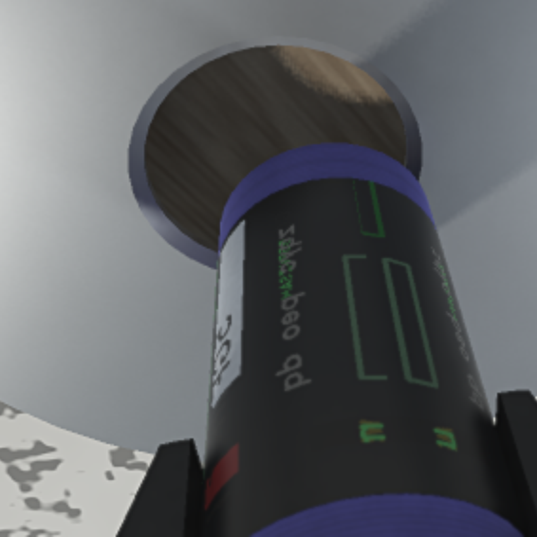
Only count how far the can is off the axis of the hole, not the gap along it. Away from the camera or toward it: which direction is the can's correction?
Toward the camera.
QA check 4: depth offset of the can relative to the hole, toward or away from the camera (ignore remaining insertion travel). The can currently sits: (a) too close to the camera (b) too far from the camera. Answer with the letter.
b
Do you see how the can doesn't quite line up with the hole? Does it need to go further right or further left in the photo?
It needs to go further left.
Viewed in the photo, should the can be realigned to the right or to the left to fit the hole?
Left
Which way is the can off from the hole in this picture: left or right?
right
